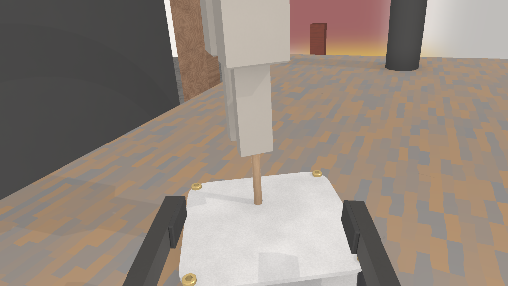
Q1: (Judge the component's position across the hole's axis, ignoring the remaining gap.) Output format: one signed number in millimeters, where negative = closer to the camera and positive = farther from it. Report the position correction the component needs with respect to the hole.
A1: 2.3

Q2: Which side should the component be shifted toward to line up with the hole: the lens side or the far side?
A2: the far side

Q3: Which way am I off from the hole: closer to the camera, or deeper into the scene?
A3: Closer to the camera.
